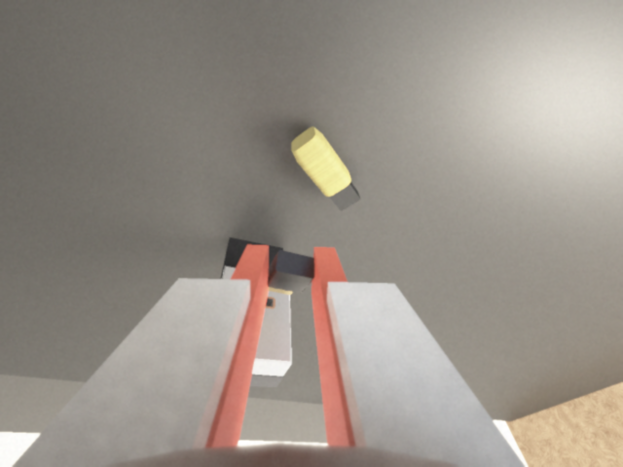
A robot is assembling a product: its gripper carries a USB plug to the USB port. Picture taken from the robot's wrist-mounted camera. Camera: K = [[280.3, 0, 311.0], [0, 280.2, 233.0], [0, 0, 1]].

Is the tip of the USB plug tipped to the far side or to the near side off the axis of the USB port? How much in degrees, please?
far side, 18°

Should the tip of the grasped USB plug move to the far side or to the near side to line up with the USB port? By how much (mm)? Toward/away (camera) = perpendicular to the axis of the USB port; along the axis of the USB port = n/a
far side, 1 mm

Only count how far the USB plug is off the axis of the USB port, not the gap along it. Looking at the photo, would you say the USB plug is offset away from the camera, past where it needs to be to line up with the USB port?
No

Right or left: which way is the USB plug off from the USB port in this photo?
It's off to the right.

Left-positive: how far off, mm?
-6 mm
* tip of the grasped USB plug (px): x=279, y=288
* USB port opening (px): x=261, y=301
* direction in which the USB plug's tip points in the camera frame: [-0.32, 0.48, 0.81]
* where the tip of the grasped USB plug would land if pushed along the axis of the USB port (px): x=270, y=307
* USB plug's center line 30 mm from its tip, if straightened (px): x=298, y=246
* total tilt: 18°
